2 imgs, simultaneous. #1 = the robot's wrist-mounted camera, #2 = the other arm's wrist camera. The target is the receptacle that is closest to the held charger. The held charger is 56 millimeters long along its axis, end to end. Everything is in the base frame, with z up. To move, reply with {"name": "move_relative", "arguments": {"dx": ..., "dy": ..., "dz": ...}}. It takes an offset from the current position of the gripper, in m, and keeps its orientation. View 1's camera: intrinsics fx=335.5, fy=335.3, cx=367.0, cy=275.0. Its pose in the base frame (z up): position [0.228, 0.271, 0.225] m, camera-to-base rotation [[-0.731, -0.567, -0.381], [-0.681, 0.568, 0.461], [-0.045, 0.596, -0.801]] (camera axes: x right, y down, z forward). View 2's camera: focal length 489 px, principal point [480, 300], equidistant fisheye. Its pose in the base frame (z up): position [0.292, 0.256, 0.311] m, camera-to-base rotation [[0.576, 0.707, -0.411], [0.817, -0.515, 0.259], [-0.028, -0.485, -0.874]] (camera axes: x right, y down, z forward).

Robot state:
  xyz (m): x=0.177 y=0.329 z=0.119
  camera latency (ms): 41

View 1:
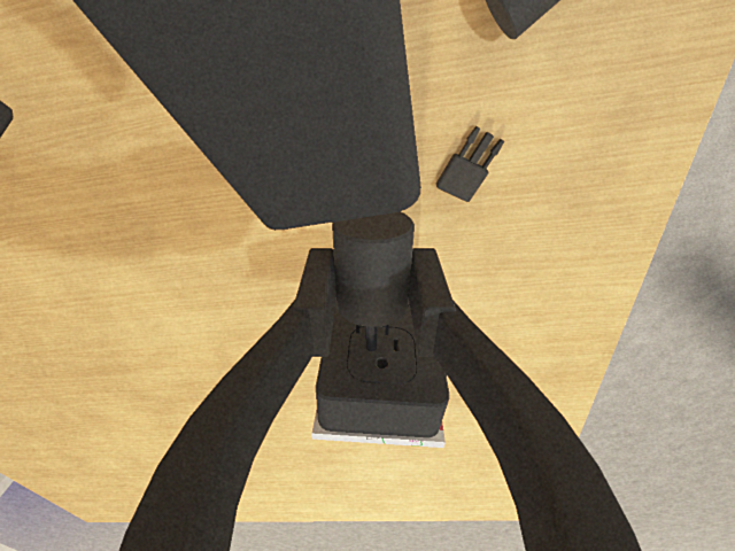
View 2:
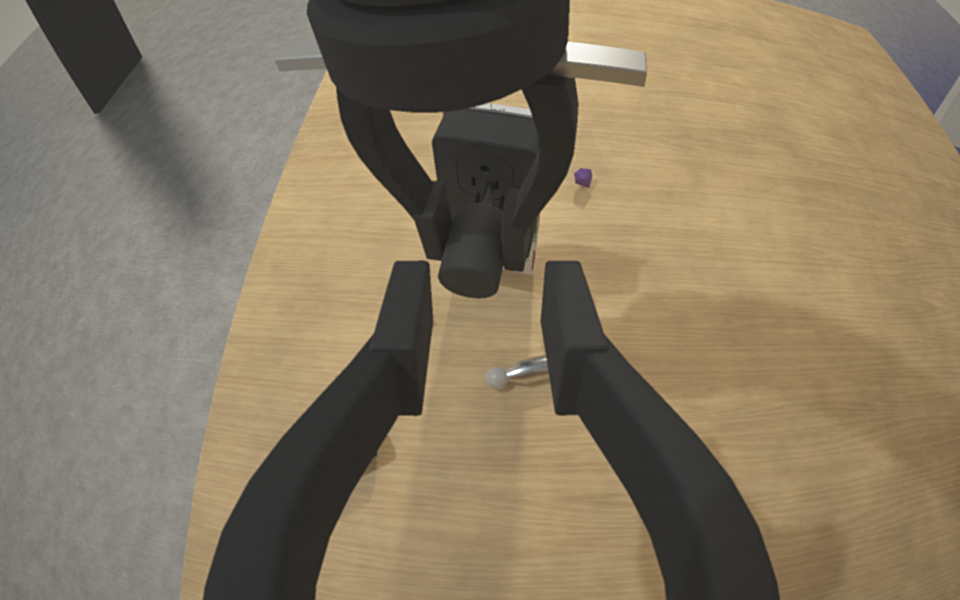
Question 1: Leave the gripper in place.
{"name": "move_relative", "arguments": {"dx": 0.000, "dy": 0.000, "dz": 0.000}}
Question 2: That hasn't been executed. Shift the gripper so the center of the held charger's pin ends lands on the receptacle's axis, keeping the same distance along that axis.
{"name": "move_relative", "arguments": {"dx": -0.004, "dy": -0.003, "dz": 0.001}}
